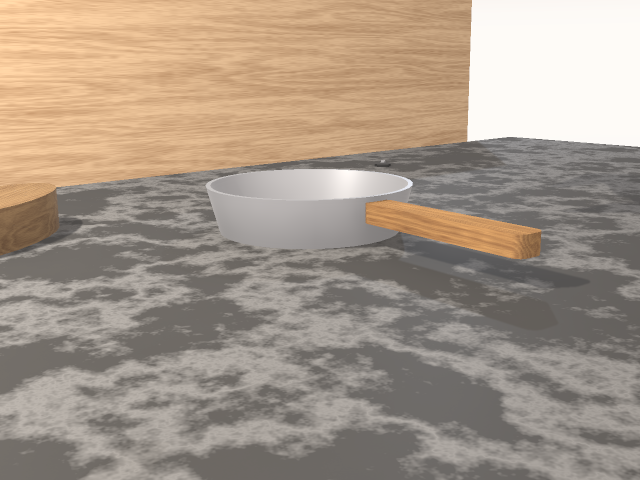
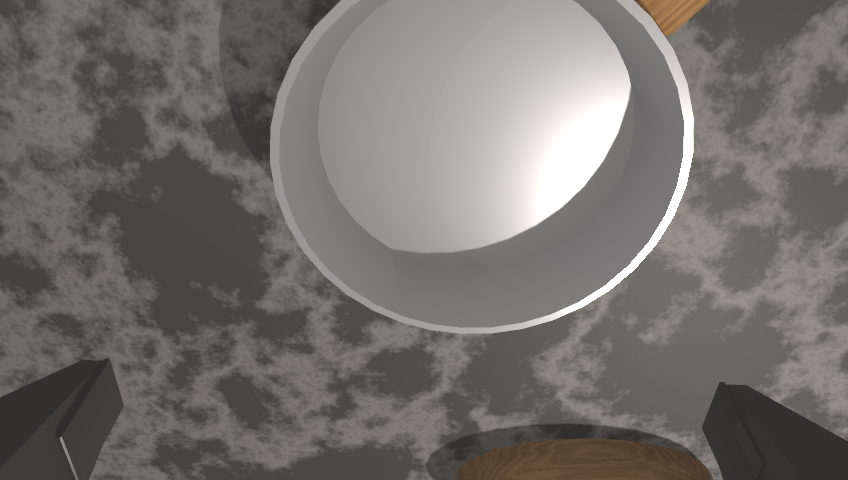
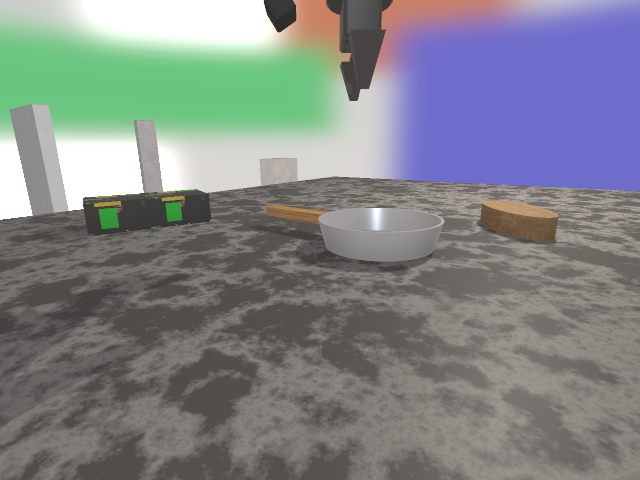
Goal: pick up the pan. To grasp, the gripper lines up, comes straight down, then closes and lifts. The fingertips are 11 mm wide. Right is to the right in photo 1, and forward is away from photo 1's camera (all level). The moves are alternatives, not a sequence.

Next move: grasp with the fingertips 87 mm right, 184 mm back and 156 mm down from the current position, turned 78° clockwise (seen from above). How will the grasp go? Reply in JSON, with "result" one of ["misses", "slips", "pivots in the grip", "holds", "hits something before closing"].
{"result": "slips"}

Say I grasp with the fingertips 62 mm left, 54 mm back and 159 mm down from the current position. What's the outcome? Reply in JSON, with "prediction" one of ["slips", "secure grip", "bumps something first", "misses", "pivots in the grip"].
{"prediction": "pivots in the grip"}

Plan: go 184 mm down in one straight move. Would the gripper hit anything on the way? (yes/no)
yes

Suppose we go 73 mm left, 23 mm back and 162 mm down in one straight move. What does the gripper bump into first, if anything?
The pan

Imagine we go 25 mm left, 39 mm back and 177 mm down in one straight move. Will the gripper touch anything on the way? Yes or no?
Yes
